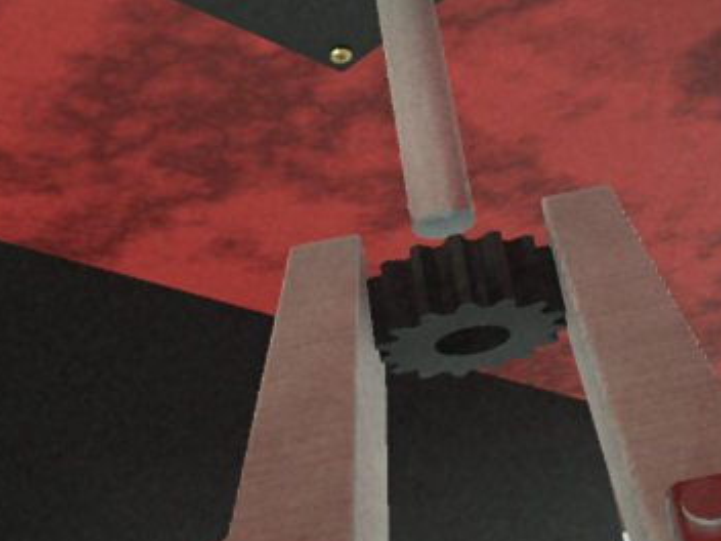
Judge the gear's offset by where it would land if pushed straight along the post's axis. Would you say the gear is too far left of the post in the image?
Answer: No
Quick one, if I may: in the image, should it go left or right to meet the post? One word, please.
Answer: left
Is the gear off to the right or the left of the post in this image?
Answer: The right
